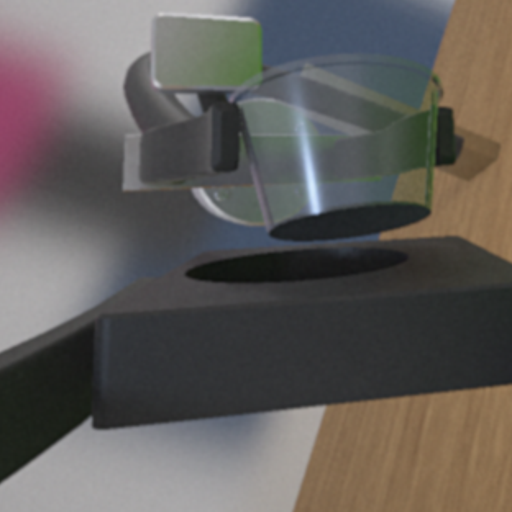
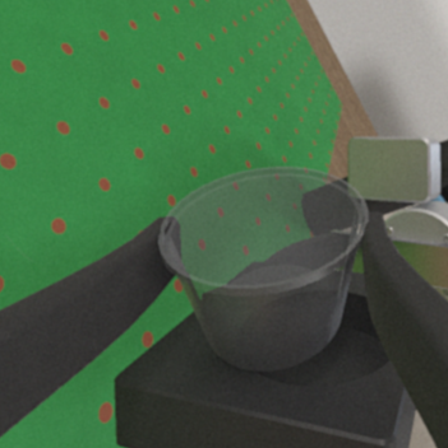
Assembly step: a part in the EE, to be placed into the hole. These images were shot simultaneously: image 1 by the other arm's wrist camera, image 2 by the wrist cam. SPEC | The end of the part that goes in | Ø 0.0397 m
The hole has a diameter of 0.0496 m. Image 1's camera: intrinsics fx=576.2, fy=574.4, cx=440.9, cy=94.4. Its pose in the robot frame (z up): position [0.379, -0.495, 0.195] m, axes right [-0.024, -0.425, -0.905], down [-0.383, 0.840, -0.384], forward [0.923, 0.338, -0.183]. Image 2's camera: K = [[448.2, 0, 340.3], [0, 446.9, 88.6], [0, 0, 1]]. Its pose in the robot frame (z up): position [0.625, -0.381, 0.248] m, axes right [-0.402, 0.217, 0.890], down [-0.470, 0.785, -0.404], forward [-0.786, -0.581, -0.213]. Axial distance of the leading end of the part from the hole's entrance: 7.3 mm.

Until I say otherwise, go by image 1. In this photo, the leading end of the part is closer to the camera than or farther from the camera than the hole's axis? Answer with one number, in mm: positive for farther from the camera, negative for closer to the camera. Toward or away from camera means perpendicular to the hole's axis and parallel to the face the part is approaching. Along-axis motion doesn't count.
+5.9
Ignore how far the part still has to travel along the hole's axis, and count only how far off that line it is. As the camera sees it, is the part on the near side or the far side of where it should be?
the far side
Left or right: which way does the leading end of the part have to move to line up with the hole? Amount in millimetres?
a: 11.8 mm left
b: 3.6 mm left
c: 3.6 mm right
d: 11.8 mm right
a
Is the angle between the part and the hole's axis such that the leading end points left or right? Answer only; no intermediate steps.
Right
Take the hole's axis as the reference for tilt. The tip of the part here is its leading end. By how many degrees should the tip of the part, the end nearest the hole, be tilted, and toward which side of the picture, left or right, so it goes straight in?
4° to the left
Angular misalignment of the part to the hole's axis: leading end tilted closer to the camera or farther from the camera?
Closer
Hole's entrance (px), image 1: [301, 262]
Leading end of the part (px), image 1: [352, 224]
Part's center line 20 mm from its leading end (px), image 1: [344, 147]
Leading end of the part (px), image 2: [275, 310]
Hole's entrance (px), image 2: [320, 329]
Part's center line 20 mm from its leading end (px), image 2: [270, 254]
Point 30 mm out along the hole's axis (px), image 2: [318, 231]
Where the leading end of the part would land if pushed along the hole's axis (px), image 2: [275, 335]
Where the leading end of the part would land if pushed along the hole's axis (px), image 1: [352, 255]
